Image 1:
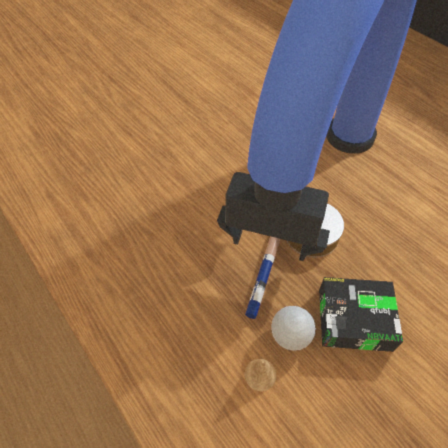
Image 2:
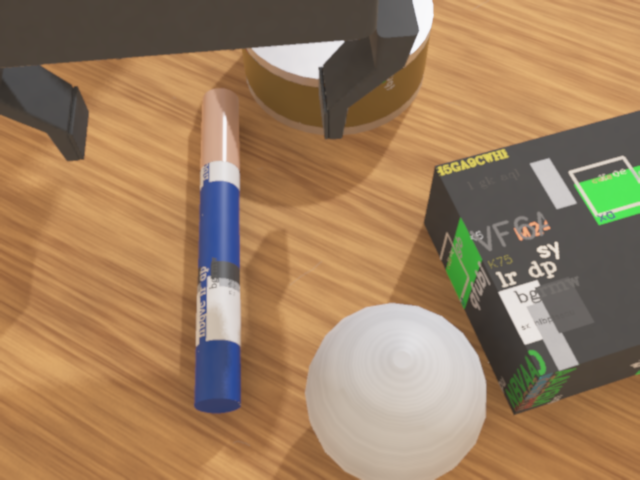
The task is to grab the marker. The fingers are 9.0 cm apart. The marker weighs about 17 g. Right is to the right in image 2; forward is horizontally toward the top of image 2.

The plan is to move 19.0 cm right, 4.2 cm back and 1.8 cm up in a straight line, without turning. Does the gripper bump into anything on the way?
No.
